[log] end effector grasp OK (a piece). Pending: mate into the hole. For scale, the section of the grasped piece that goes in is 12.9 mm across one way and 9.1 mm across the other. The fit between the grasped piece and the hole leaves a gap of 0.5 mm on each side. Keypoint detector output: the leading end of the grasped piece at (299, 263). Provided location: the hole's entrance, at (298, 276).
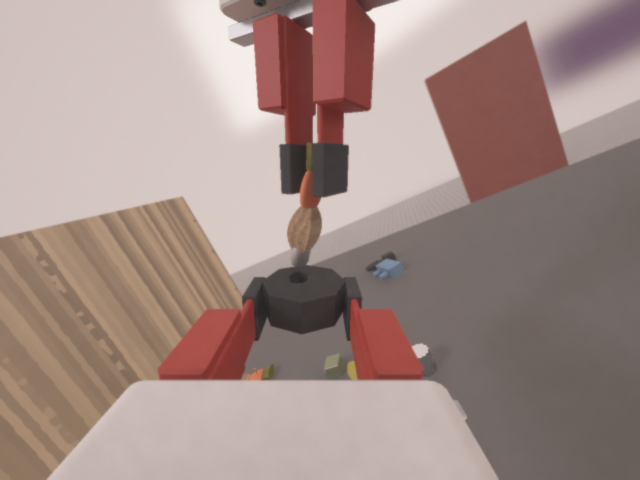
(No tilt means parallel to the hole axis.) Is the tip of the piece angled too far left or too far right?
Too far left
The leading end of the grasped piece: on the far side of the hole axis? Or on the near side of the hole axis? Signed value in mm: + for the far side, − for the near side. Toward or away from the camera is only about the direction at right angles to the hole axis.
5.6
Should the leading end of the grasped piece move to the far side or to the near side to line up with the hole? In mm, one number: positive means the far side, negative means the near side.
-5.6
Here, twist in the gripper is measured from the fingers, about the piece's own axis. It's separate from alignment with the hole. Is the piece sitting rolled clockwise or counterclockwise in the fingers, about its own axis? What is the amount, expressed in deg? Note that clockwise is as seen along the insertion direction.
10° counterclockwise
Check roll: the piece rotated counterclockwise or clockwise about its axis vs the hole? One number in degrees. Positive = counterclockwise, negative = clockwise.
-22
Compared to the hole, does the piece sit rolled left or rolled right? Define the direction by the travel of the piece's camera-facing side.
Left
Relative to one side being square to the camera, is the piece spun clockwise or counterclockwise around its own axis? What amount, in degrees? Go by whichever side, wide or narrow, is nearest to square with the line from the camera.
23° clockwise
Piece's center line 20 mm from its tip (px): (305, 227)
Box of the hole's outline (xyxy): [288, 271, 308, 282]
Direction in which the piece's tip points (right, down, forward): [-0.19, 0.94, 0.28]
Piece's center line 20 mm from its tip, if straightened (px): (298, 226)
